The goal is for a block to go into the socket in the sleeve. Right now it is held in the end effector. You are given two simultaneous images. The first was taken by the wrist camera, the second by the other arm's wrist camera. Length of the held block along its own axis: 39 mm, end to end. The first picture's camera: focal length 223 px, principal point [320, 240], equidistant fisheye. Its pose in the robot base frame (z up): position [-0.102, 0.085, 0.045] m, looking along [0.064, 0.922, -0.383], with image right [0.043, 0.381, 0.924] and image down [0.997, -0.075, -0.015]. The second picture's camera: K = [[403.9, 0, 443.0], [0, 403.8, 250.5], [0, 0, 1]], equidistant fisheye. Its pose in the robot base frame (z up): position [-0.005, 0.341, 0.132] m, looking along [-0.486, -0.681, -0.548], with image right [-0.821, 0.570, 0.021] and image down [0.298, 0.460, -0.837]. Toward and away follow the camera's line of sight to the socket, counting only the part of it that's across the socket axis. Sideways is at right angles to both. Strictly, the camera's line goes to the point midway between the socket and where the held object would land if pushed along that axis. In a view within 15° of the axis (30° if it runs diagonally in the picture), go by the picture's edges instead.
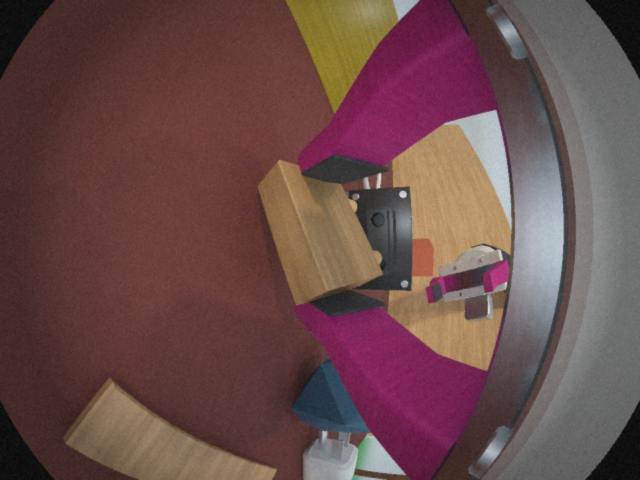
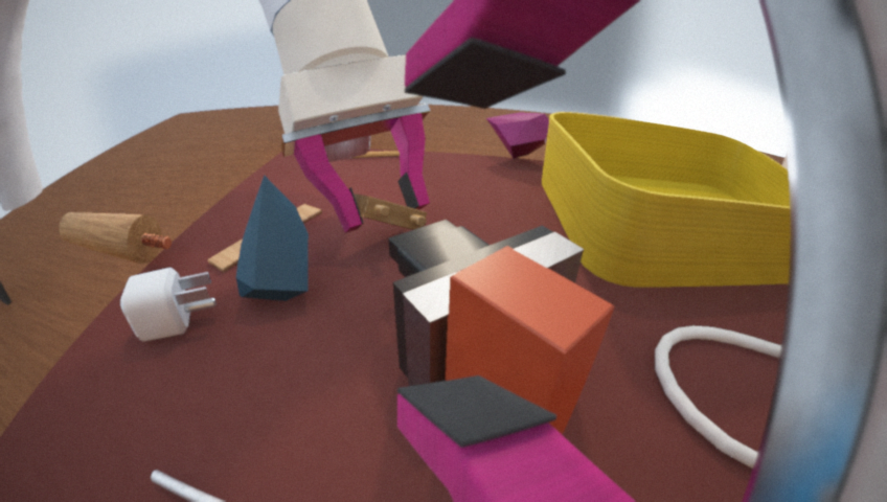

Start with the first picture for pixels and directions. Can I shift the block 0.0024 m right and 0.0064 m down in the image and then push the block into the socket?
No. Tilt the block's tail end 19° right and 3° down in the image, pivoting on its leading end. Twist it 28° clockwise, as seen from its tail end. Then make that move, and push it straight in.
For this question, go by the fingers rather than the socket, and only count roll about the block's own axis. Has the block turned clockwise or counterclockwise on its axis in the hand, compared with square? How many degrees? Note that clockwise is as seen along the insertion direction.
counterclockwise, 30°
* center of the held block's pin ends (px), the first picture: [363, 231]
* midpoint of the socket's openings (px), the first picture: [377, 242]
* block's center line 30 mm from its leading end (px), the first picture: [309, 229]
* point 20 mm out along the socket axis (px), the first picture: [371, 246]
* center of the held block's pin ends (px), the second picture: [404, 216]
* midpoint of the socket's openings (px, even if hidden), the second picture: [418, 237]
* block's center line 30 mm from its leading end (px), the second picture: [384, 211]
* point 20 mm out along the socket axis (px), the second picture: [398, 220]
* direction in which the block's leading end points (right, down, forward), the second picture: [0.49, 0.18, -0.85]
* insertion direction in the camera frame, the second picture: [0.57, 0.46, -0.68]
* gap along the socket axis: 0.0258 m
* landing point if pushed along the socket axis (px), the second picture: [429, 237]
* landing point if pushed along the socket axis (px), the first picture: [373, 229]
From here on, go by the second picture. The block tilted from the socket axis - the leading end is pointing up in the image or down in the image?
up
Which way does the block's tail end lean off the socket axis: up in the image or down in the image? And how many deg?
down, 9°
